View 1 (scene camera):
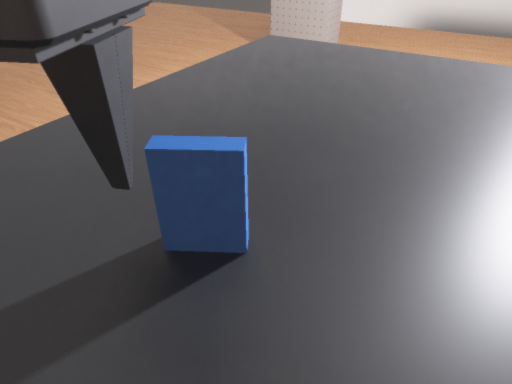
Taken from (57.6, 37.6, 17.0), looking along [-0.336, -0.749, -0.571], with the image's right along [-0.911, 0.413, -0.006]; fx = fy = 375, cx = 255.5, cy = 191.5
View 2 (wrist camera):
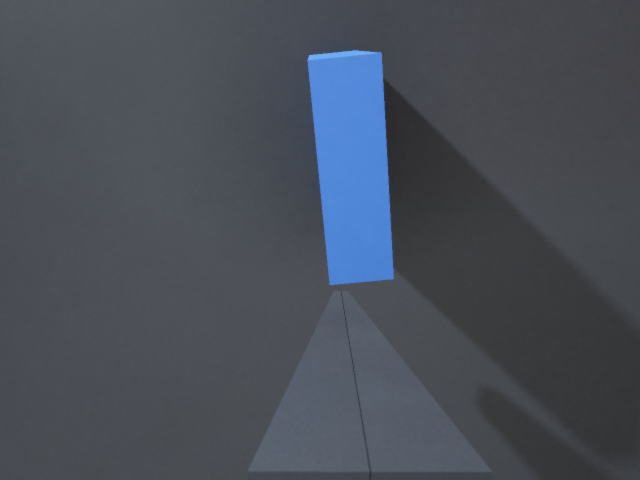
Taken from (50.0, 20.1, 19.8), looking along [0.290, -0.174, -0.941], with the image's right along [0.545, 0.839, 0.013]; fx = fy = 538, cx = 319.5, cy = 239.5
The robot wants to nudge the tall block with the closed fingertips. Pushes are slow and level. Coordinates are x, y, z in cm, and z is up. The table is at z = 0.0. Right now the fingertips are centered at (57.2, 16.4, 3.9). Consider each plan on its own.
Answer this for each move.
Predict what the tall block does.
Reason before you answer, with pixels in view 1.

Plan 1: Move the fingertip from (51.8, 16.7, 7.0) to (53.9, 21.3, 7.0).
Center of mass: (202, 197)
Path: (202, 128) to (191, 170)
The push is 7.0 cm up, and the edge of the base is 0.8 cm past the center of mass.
Tipping takes table friction over about 0.1, and most tables have more.
Answer: It starts to tip over.

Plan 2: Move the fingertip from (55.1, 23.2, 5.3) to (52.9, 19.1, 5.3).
Center of mass: (202, 197)
Path: (182, 224) to (199, 173)
The push is 5.3 cm up, and the edge of the base is 0.8 cm past the center of mass.
Tipping takes table friction over about 0.2, and most tables have more.
Answer: It starts to tip over.
